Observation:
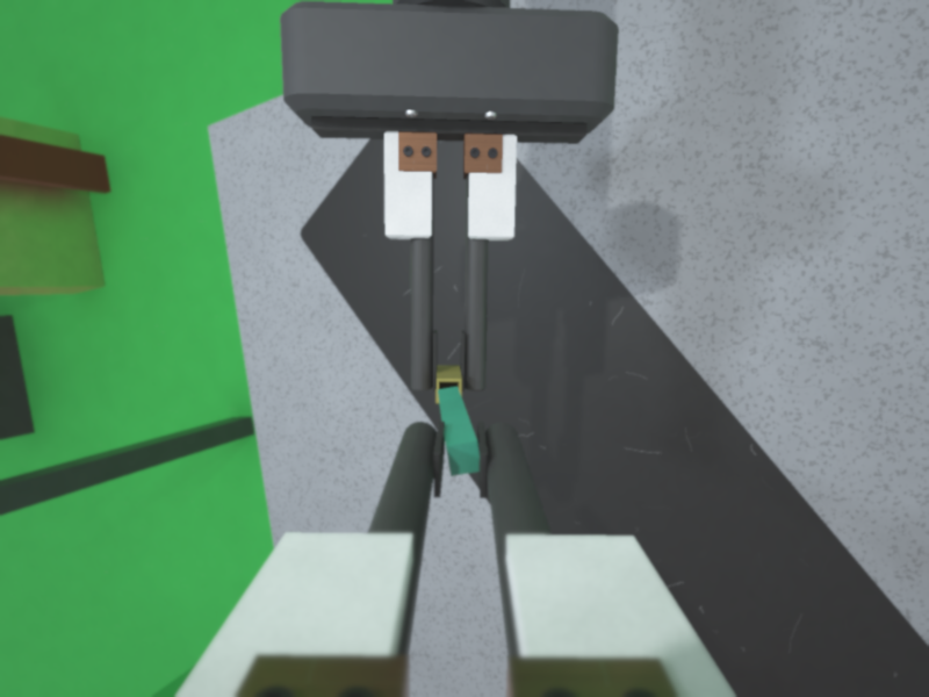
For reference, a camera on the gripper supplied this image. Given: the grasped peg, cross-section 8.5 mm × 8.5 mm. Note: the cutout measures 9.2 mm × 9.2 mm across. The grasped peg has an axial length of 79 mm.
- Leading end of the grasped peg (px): (449, 398)
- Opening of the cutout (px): (449, 391)
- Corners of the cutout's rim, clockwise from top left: (439, 381), (459, 381), (458, 400), (439, 400)
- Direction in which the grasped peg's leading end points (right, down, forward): [-0.08, -0.13, 0.99]
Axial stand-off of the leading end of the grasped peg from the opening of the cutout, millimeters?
Hard to tell when looking along the axis: about 15 to 40 mm. A look from the side would settle it.
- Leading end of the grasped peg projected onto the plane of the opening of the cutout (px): (448, 386)
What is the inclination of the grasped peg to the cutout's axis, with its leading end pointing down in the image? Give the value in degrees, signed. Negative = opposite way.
1
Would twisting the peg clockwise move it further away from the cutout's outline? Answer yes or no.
No
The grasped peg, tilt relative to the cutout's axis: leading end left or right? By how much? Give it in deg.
Left, 2°
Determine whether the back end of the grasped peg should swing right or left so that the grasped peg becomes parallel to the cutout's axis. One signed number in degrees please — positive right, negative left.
-2
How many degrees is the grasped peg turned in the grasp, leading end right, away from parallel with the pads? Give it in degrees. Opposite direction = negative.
-4
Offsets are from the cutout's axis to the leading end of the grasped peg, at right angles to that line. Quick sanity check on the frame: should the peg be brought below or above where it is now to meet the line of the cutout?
Below
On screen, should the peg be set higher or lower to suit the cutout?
lower
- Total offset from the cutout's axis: 2.1 mm
